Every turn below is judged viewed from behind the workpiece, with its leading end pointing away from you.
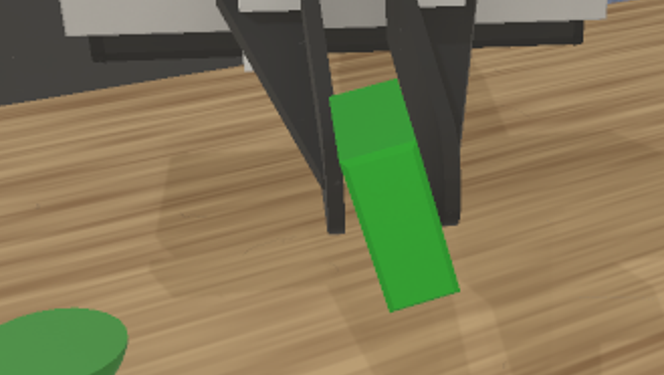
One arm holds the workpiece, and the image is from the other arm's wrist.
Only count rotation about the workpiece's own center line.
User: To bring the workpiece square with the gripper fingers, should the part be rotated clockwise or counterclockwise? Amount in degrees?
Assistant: 14 degrees counterclockwise
